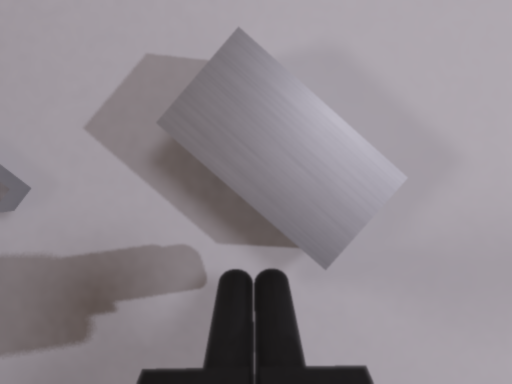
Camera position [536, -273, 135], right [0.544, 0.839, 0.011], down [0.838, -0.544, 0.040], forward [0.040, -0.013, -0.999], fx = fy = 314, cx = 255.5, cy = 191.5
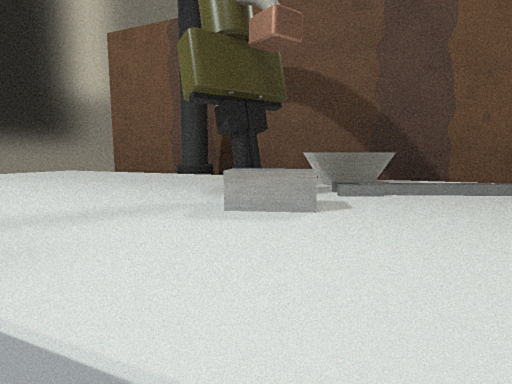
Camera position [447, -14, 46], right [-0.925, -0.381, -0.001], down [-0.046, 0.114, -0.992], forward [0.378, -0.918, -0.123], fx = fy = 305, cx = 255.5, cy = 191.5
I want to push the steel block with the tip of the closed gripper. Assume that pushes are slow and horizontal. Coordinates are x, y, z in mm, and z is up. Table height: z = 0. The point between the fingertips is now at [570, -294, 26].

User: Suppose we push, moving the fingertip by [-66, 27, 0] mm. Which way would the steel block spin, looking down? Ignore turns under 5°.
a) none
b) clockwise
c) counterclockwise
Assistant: b
